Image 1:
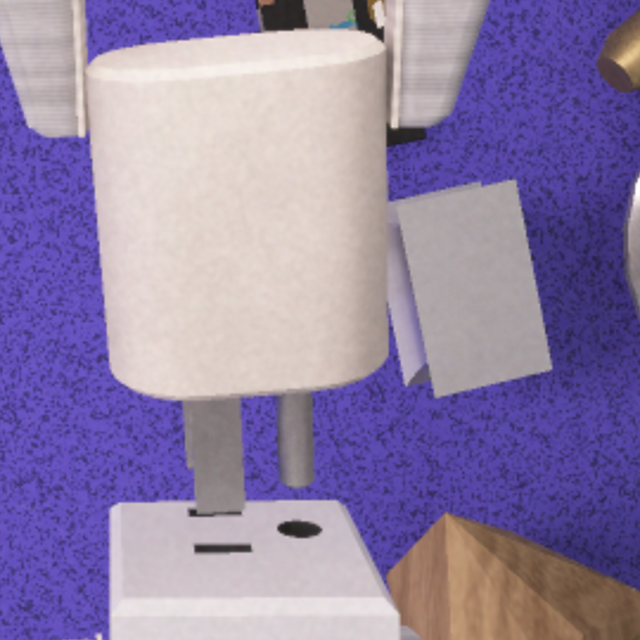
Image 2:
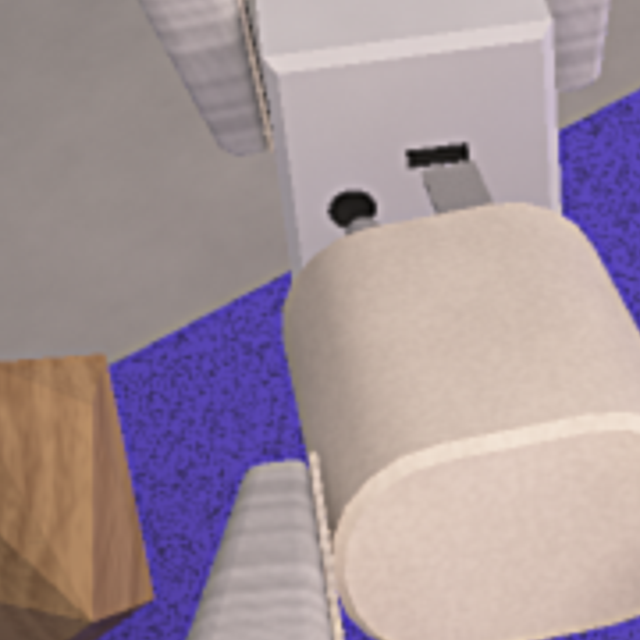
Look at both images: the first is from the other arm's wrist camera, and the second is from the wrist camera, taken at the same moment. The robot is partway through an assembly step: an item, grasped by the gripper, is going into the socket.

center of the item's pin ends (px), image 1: [253, 485]
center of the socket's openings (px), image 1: [256, 529]
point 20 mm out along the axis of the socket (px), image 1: [256, 389]
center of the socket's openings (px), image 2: [399, 203]
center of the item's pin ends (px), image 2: [412, 224]
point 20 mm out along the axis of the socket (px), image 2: [422, 309]
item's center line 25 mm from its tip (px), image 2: [454, 339]
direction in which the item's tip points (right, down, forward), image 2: [-0.12, -0.34, 0.93]
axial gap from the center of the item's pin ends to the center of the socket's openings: 7.3 mm
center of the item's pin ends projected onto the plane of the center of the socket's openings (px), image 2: [404, 187]
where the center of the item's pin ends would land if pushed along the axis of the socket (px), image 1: [252, 536]
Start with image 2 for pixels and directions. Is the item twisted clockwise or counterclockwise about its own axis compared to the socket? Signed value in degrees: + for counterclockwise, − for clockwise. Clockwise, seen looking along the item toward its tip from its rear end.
2
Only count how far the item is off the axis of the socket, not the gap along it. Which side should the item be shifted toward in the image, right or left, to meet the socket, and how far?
Left, 0.9 mm
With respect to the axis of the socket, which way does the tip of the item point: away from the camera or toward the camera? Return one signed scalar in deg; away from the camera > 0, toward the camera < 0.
7
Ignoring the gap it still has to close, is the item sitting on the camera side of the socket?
Yes
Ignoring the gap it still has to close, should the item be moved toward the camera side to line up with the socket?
No
